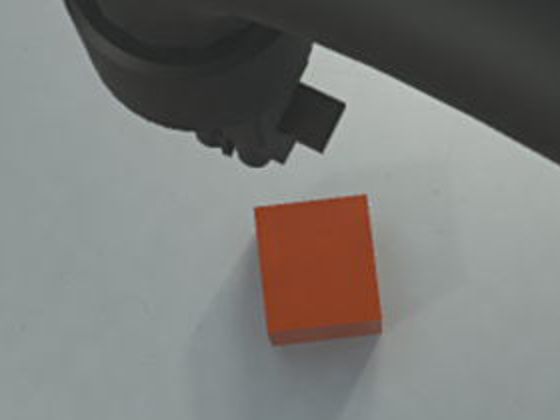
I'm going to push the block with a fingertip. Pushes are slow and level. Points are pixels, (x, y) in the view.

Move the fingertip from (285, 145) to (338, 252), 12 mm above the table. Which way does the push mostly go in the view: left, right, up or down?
down

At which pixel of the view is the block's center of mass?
(318, 271)

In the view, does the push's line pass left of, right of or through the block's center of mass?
Right of it

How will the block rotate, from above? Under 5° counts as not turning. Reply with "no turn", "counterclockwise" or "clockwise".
clockwise
